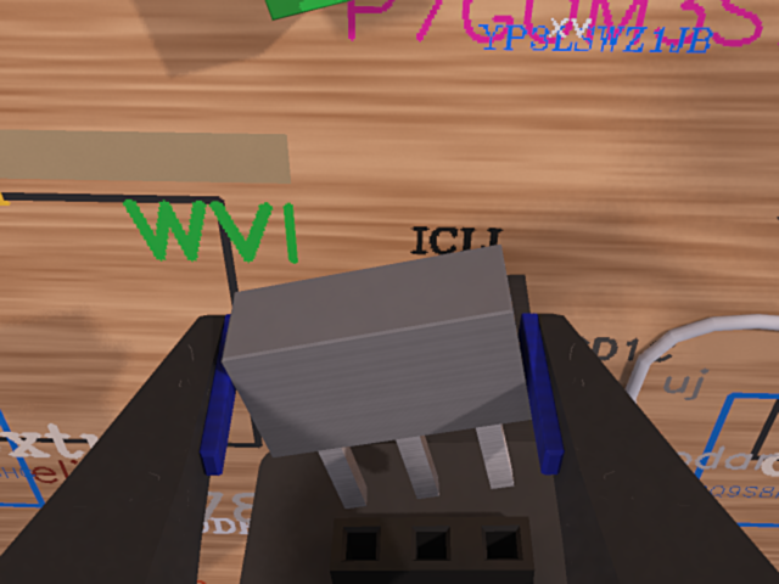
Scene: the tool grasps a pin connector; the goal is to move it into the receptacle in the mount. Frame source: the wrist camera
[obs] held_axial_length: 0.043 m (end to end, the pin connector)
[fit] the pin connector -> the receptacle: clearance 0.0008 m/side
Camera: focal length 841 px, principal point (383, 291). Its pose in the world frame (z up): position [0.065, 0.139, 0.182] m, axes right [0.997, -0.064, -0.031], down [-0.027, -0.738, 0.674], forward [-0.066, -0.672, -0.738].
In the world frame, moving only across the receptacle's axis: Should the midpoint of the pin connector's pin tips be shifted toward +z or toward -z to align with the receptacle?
+z
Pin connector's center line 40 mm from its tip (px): (368, 315)
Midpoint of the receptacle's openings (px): (431, 543)

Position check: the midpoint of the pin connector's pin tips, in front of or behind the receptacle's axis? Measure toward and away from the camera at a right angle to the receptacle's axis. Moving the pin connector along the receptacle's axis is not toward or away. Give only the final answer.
Behind

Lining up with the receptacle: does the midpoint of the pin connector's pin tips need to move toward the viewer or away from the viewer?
Toward

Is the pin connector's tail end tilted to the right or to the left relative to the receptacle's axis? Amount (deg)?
Left, 10 degrees
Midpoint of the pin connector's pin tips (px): (427, 488)

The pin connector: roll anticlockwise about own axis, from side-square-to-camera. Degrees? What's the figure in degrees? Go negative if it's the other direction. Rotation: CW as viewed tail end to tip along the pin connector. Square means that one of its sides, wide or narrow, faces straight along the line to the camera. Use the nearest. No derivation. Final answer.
-14
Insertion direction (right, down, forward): [0.06, 0.74, 0.67]
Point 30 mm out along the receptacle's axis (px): (425, 433)

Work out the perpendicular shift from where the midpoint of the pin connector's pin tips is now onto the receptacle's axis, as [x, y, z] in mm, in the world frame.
[0.2, 0.0, 2.1]
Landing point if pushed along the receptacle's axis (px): (429, 532)
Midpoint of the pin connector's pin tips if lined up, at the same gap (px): (428, 498)
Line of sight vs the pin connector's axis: 36 degrees
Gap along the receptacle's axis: 13.2 mm

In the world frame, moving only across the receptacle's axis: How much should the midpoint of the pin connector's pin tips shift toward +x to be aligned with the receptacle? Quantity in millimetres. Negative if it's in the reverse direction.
0.2

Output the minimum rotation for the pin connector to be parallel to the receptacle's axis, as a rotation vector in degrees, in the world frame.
[0, 0, -10]
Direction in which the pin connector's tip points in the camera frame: [0.23, 0.72, 0.66]

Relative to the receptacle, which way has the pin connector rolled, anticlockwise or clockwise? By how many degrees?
Anticlockwise, 2 degrees

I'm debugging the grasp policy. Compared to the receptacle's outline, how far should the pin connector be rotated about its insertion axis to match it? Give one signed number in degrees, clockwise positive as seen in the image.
2°
